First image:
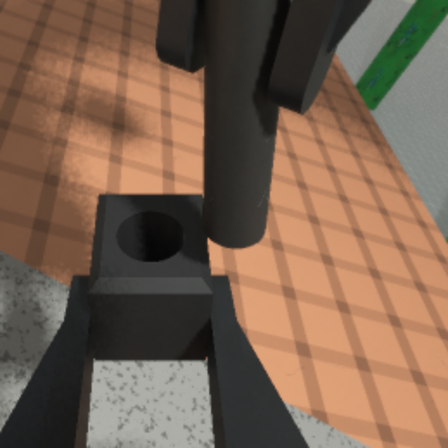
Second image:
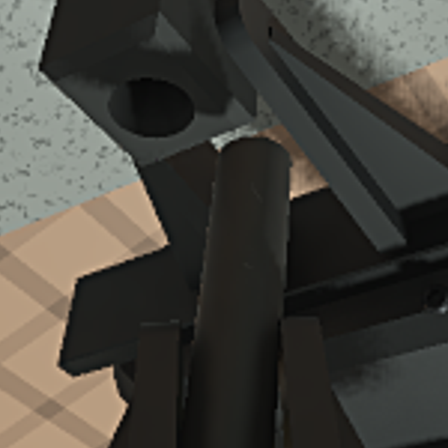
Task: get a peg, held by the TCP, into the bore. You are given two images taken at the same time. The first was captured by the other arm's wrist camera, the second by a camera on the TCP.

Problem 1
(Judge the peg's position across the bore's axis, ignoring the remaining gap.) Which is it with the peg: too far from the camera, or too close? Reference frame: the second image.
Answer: Too close to the camera, 2.3 mm.
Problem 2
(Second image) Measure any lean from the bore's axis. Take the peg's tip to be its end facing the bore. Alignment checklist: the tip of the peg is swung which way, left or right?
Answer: right
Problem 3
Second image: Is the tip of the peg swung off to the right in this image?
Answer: Yes.
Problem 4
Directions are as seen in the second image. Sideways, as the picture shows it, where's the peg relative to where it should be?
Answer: Too far right
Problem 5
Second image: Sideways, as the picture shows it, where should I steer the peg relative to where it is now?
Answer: Further left
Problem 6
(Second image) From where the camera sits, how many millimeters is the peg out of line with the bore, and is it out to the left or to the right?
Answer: 14.3 mm, to the right
